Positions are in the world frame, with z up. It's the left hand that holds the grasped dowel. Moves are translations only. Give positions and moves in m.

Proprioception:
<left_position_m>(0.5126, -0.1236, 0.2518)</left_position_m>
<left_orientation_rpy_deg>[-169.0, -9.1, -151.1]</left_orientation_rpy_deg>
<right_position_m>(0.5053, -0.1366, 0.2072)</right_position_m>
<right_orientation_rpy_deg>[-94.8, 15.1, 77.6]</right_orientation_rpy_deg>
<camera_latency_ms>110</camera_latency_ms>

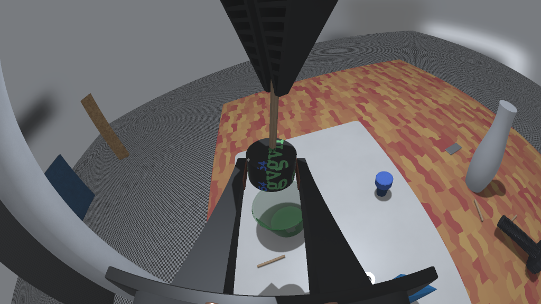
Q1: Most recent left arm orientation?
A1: [-169.0, -9.1, -151.1]

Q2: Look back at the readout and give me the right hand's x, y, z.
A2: (0.5053, -0.1366, 0.2072)
